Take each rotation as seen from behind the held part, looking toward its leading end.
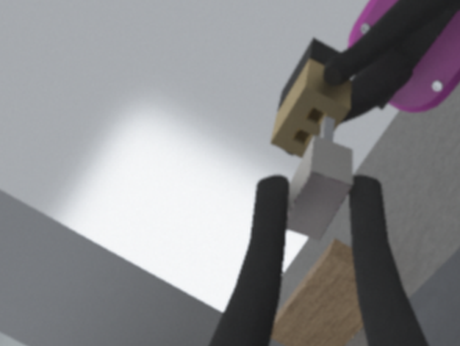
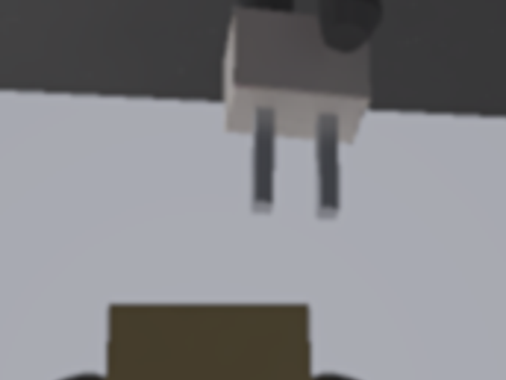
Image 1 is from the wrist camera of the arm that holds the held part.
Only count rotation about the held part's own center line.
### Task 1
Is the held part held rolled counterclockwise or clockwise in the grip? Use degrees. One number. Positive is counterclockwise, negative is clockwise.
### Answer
-23
